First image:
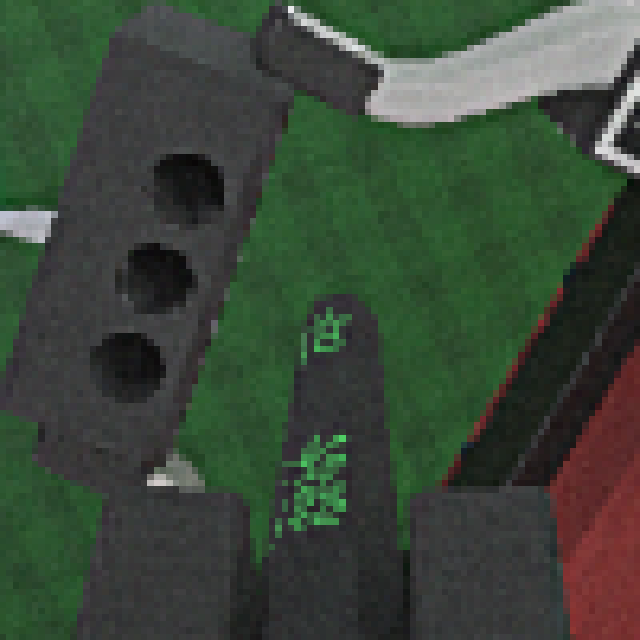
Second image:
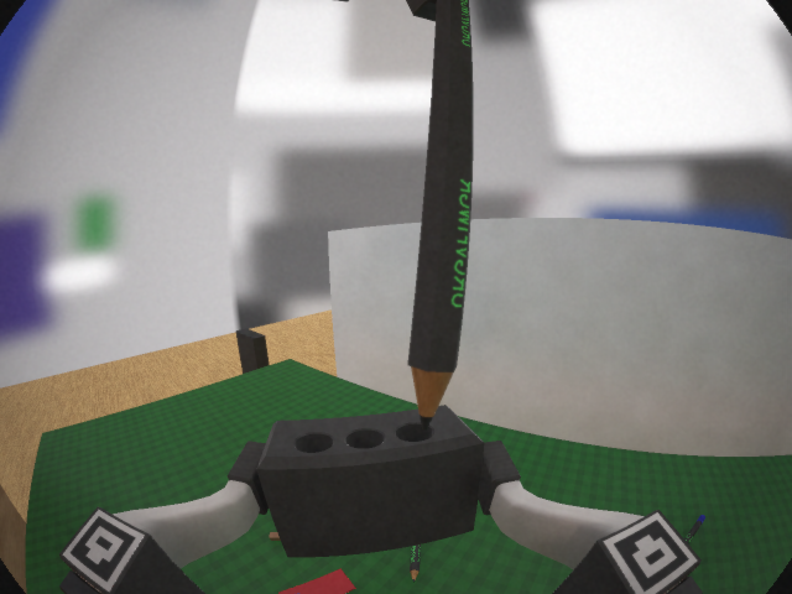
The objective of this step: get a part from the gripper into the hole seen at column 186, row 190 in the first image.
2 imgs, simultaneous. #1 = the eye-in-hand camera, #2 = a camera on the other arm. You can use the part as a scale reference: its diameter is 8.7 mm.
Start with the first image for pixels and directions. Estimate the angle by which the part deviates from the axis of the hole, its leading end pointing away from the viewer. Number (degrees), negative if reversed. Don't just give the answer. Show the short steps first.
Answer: If it were straight, the part would be seen about 18° from end-on
It's seen about 10° from end-on
Its rear end leans 18 - 10 = 8° toward the viewer, so its leading end points away from the viewer
Final answer: 8
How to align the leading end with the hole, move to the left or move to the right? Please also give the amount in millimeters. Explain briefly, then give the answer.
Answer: Leading end at [340, 309], hole at [186, 190]
Gap along the axis ≈ 13.3 mm
Pushed straight in, it lands at [344, 277]
Its miss has a component of 177.7 px to the right
Scale that way ≈ 7.92 px/mm
Offset = 177.7 / 7.92 = 22.4 mm
Final answer: Left, 22.4 mm
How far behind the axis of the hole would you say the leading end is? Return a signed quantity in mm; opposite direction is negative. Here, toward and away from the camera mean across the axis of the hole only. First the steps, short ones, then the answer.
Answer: The first image: leading end at [340, 309], hole at [186, 190]
The second image: leading end at [424, 428], hole at [414, 431]
Let g be the gap along the axis, d the offset away from the first image's camera, and s the offset to the right in the first image
s ≈ 22.4 mm
In the first image it looks 3.1 mm out along the axis: 0.27 g + 0.94 d - 0.2 s = 3.1
In the second image it looks 0.4 mm out along the axis: 0.87 g - 0.13 d - 0.47 s = 0.4
Solving: g = 13.2 mm, d = 4.3 mm
Final answer: 4.3
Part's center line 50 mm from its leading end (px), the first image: [336, 408]
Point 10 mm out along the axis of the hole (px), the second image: [413, 397]
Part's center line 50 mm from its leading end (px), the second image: [451, 144]
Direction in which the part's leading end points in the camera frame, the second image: [-0.10, 1.00, 0.01]
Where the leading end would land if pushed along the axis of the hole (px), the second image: [424, 486]
